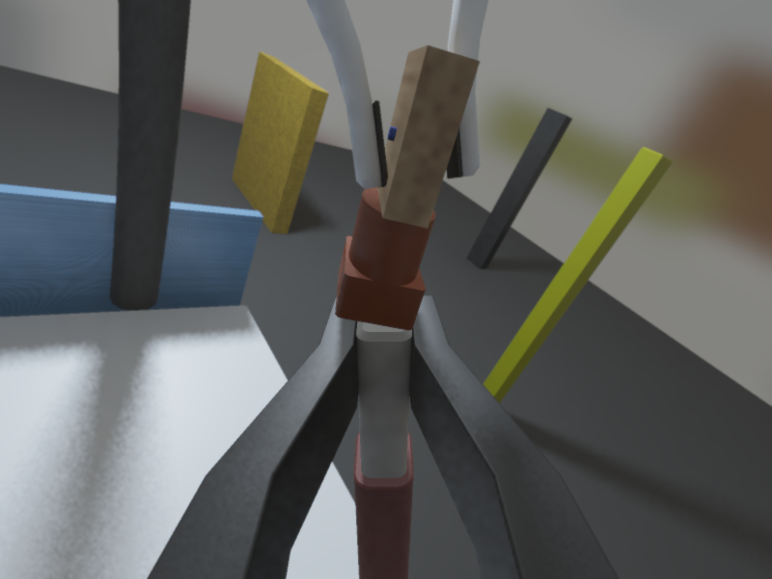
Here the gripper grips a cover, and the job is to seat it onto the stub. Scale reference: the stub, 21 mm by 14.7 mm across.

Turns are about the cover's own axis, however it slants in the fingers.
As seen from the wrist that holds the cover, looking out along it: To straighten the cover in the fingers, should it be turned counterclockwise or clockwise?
counterclockwise
